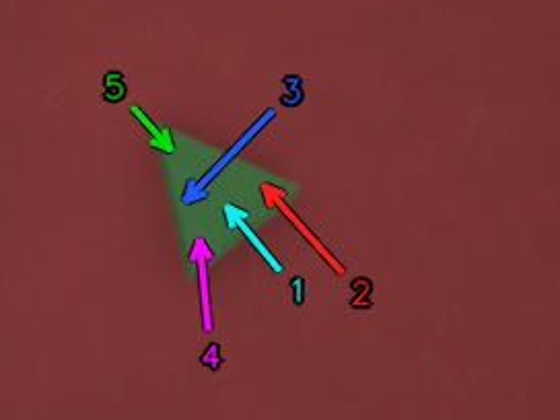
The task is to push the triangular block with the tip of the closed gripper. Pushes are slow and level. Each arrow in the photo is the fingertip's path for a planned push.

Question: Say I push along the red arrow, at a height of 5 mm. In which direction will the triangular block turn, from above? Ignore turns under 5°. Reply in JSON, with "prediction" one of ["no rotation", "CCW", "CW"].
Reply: {"prediction": "CCW"}
